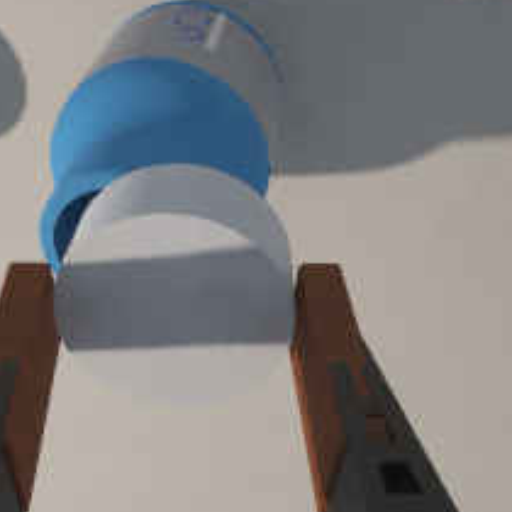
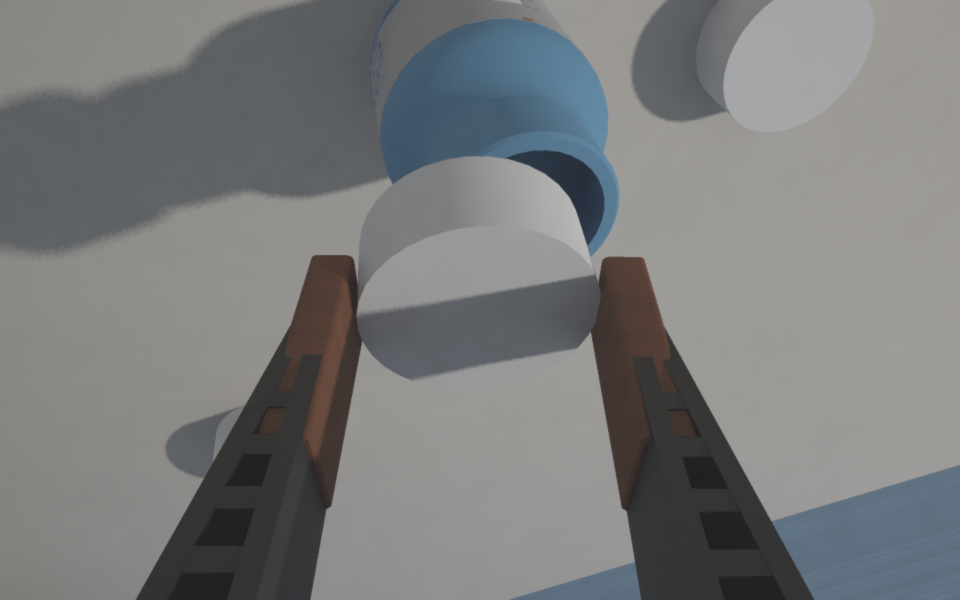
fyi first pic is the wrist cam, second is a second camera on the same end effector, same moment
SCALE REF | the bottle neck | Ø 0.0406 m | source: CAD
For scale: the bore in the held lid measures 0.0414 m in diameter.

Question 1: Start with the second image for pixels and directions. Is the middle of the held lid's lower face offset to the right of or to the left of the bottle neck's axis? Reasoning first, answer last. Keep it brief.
Leading end at [470, 248], bottle neck at [529, 220]
Gap along the axis ≈ 4.3 mm
Pushed straight on, it lands at [467, 236]
Its miss has a component of 64.4 px to the left
Scale that way ≈ 4.67 px/mm
Offset = 64.4 / 4.67 = 13.8 mm
Answer: Left

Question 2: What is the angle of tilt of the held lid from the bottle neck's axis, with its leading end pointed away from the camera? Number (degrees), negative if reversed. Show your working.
Leading end at [470, 248]
10 mm back along its center line: [475, 281]
If it were straight, that would be at [479, 278]
The difference has a component of 2.2 px further from the camera
At about 3.78 px/mm, that's 2.2 / 3.78 = 0.6 mm
Its tail end leans asin(0.6 / 10) = 3° that way, so its leading end points nearer to the camera
Answer: -3
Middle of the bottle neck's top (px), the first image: [125, 252]
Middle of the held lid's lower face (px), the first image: [181, 263]
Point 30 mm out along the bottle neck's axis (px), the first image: [86, 347]
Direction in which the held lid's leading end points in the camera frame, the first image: [0.11, -0.61, 0.79]
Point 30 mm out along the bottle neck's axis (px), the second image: [569, 314]
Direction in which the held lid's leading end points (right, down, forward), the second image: [-0.10, -0.73, 0.67]
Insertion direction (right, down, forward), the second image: [-0.18, -0.67, 0.72]
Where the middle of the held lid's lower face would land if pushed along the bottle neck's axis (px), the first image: [185, 251]

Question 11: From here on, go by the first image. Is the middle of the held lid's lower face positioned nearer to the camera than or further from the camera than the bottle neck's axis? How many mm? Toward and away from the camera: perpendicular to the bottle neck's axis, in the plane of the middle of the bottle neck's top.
Nearer, 6.2 mm

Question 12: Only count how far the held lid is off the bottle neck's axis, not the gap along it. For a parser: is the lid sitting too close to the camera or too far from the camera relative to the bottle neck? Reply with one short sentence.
It is too close to the camera.
